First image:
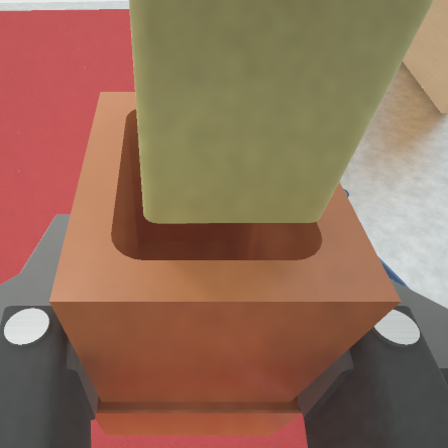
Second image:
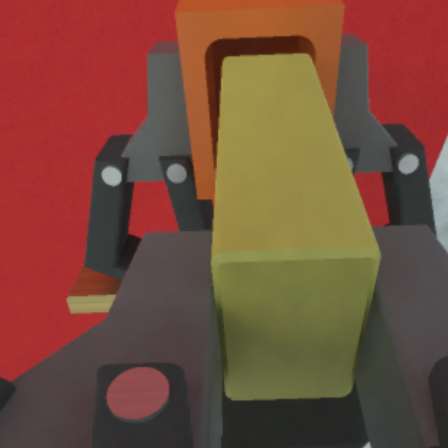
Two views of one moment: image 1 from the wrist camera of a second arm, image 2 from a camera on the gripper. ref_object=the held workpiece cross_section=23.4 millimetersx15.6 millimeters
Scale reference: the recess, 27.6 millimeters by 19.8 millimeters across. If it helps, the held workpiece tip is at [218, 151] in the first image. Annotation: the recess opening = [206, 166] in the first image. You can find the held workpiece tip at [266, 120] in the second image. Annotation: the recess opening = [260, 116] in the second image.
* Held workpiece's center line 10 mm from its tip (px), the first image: [234, 45]
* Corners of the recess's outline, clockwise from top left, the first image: [127, 106], [270, 106], [331, 260], [107, 260]
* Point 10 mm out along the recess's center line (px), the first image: [219, 69]
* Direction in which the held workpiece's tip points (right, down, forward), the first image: [0.00, 0.60, 0.80]
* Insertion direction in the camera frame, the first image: [0.00, 0.60, 0.80]
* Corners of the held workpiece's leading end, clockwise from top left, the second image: [225, 59], [307, 56], [301, 171], [232, 173]
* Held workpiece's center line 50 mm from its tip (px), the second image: [288, 304]
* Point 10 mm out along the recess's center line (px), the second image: [263, 139]
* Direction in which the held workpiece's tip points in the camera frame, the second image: [-0.02, -0.70, 0.71]
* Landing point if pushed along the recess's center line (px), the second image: [266, 116]
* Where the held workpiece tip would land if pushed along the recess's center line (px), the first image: [216, 166]
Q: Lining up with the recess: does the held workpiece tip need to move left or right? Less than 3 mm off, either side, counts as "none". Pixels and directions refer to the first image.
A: none
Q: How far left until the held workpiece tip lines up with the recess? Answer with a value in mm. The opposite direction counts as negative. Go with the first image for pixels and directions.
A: +1.1
